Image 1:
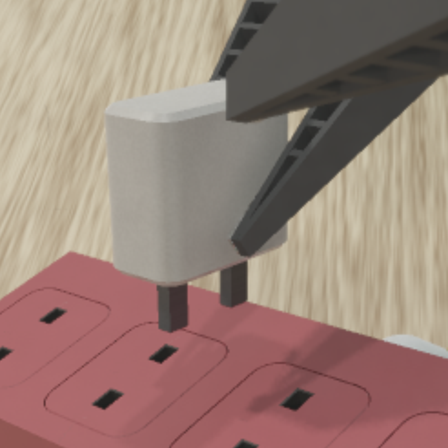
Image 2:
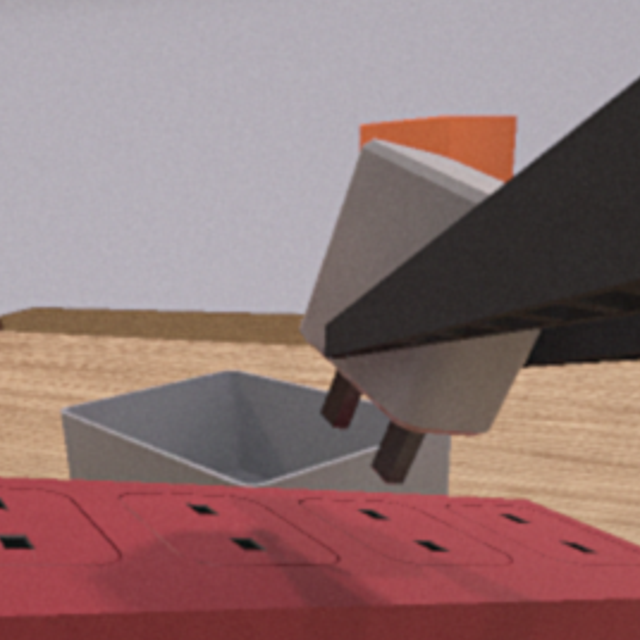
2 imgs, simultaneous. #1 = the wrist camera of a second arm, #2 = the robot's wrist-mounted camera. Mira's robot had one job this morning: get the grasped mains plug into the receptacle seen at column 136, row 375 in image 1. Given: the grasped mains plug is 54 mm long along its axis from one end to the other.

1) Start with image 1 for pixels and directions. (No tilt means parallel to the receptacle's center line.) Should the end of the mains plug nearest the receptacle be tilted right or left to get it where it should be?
right

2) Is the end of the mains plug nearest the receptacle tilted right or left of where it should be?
left

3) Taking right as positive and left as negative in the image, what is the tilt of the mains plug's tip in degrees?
-12.5°

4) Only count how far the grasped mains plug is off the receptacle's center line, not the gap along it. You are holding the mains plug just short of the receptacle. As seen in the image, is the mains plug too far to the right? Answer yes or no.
Yes

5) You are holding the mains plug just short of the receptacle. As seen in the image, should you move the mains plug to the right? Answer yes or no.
No

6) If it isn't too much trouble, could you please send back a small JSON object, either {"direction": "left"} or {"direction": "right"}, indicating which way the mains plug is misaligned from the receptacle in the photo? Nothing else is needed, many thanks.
{"direction": "right"}

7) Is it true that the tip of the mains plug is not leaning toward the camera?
No

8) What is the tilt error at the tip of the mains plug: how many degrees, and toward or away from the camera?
9.6° toward the camera

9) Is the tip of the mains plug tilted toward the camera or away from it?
toward

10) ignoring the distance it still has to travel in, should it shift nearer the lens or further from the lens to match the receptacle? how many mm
further from the lens, 13 mm

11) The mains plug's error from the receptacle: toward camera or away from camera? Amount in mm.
Toward camera, 13 mm.
